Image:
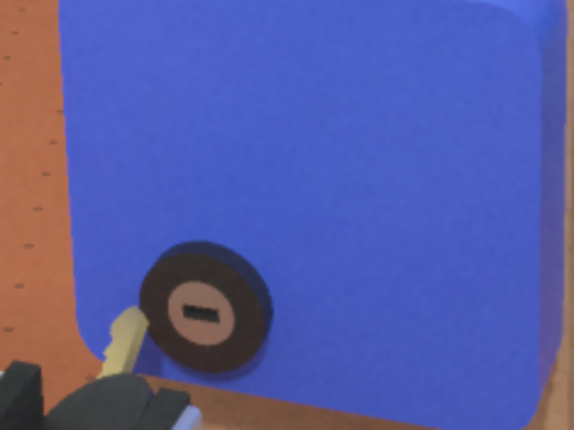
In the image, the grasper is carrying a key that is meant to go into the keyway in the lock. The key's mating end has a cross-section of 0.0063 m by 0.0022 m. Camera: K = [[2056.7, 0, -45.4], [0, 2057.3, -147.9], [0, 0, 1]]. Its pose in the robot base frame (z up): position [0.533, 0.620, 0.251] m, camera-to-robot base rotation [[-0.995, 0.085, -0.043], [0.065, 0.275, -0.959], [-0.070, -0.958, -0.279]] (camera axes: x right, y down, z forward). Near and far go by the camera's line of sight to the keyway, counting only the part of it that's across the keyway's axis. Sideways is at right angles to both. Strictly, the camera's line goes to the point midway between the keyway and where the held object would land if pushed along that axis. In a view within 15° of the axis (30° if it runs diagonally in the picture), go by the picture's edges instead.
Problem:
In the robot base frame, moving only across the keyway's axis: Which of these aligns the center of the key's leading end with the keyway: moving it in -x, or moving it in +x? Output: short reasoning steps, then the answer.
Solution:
Move right ≈ 9.5 mm, along [-0.73, 0.41, -0.55]
Move away from the camera ≈ -3.6 mm, along [0.48, -0.27, -0.84]
x: 9.5 × -0.73 + -3.6 × 0.48 = -8.7 mm
Answer: -x
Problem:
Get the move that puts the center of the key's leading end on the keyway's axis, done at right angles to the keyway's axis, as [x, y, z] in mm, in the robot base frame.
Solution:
[-8.7, 4.9, -2.2]
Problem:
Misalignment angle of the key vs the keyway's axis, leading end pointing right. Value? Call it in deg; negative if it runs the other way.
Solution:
-11
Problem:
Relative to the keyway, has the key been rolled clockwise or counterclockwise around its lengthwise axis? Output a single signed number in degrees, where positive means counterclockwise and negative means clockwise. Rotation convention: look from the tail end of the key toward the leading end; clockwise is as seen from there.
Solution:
+26
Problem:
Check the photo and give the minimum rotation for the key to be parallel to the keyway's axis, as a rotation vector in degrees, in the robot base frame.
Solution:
[7, -4, -8]
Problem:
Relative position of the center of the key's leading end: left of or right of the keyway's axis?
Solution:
Left
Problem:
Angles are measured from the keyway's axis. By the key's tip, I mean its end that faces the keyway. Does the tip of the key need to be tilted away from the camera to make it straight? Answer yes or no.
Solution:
yes
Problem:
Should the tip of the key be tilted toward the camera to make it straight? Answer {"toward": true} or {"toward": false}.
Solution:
{"toward": false}
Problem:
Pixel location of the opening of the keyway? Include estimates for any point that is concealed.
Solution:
(200, 313)
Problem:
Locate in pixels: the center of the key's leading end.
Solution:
(133, 312)
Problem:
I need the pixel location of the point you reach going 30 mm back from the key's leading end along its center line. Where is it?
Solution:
(94, 422)
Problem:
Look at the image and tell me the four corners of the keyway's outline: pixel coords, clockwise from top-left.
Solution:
(182, 303), (219, 309), (219, 323), (182, 317)
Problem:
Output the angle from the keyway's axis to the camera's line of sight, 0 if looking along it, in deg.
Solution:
35 degrees
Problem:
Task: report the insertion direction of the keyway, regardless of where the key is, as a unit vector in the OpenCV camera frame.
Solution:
[0.43, -0.28, 0.86]
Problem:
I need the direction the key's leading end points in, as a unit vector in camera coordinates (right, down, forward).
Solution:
[0.29, -0.41, 0.86]
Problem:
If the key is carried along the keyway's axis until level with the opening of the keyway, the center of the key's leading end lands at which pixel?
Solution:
(147, 293)
